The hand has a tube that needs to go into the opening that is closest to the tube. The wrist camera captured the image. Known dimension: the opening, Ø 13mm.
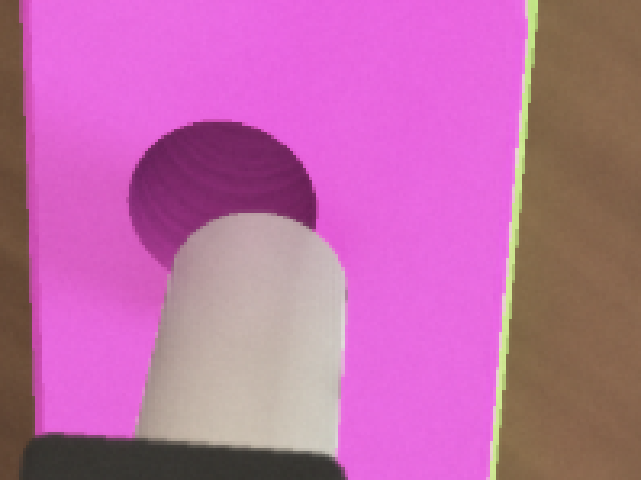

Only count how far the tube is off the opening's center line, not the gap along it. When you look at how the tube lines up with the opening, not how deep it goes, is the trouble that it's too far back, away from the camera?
Yes
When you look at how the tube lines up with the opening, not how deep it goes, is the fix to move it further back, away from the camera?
No
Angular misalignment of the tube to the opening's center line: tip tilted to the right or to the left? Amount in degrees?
1 degree left
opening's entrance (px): x=221, y=206
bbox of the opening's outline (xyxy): [128, 120, 316, 288]
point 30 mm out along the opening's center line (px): x=160, y=467
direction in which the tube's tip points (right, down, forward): [0.13, -0.44, 0.89]
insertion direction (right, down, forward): [0.14, -0.42, 0.89]
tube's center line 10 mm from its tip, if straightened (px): x=244, y=361
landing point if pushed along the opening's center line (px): x=260, y=272
